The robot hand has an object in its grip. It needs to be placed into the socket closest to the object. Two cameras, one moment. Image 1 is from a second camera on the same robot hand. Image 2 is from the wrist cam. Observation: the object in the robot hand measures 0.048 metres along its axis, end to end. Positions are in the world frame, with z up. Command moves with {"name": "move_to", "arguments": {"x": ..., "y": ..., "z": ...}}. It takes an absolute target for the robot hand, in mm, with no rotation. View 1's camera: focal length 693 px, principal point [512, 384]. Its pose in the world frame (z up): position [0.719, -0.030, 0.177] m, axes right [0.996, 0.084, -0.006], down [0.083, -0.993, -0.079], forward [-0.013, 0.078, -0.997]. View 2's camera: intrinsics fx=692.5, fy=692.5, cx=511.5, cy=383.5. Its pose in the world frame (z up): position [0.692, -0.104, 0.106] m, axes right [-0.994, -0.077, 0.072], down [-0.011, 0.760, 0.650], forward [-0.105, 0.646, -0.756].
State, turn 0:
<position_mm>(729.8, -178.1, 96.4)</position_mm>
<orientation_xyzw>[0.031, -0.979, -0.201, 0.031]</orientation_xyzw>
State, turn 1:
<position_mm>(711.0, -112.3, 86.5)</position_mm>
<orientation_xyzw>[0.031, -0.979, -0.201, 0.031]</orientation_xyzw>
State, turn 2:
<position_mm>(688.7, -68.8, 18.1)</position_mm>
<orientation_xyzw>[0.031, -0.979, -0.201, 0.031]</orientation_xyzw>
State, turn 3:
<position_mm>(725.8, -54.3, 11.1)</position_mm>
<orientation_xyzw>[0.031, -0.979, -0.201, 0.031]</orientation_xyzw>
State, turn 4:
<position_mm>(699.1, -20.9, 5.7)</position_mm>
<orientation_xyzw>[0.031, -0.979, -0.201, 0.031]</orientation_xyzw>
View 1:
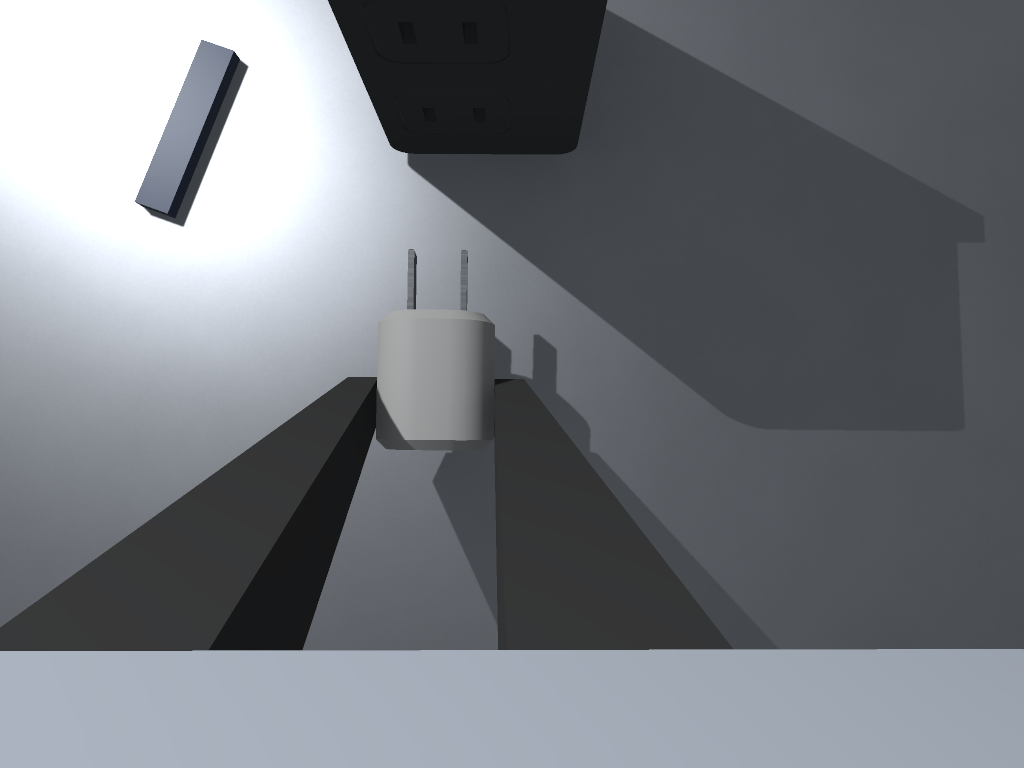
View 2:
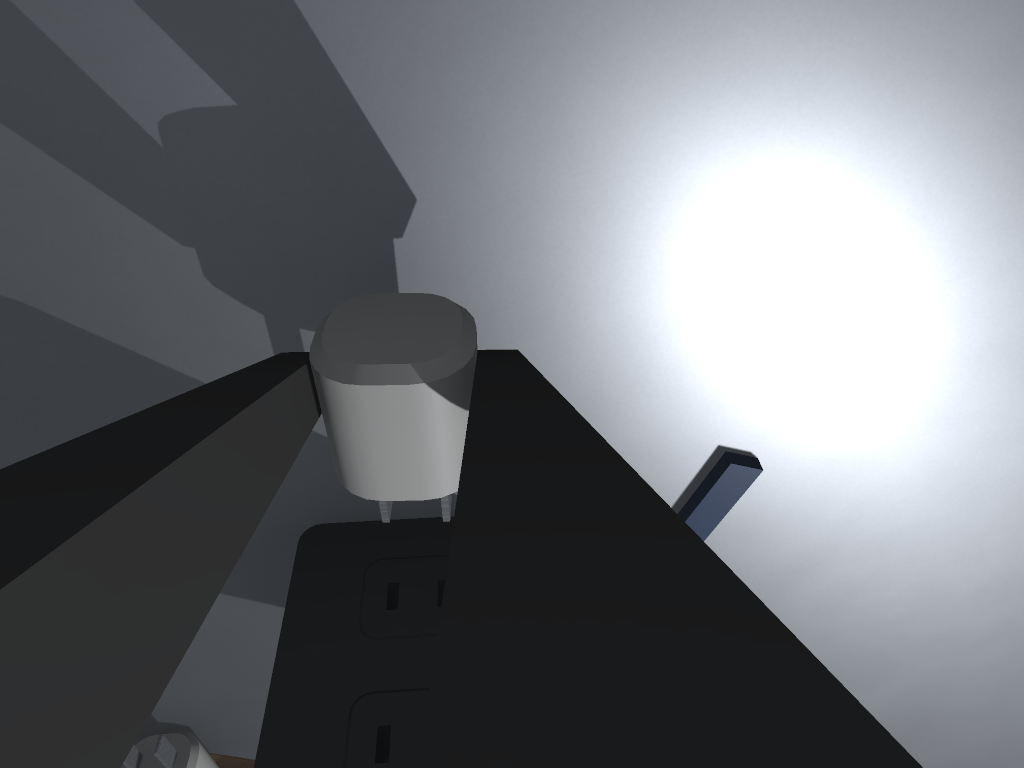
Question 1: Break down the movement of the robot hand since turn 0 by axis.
(-30.7, 157.2, -90.7)
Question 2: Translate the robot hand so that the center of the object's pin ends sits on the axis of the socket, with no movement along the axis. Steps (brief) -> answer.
Now at (699.1, -20.9, 5.7)
Move by (3.1, 0.2, -3.2)
x: 699.1 + 3.1 = 702.2
y: -20.9 + 0.2 = -20.7
z: 5.7 - 3.2 = 2.5
Answer: {"name": "move_to", "arguments": {"x": 702.2, "y": -20.7, "z": 2.5}}
